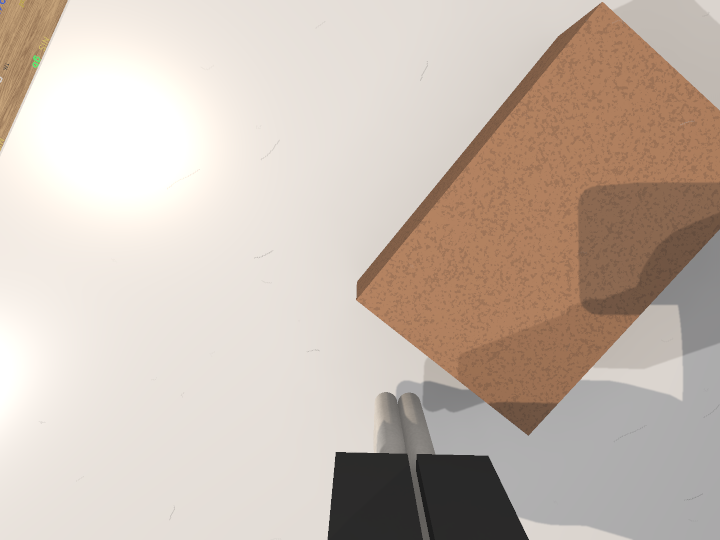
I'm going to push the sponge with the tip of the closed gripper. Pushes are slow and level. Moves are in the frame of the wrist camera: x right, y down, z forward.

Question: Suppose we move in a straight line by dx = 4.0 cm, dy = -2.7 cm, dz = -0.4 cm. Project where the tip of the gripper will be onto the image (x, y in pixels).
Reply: (519, 344)

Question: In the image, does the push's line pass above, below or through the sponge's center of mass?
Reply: Below it

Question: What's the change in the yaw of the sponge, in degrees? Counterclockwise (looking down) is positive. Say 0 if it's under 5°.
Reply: 14

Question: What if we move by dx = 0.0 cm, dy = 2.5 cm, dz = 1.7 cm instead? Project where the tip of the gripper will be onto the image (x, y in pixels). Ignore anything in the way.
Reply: (393, 474)

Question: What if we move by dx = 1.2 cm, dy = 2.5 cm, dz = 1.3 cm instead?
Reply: (427, 480)
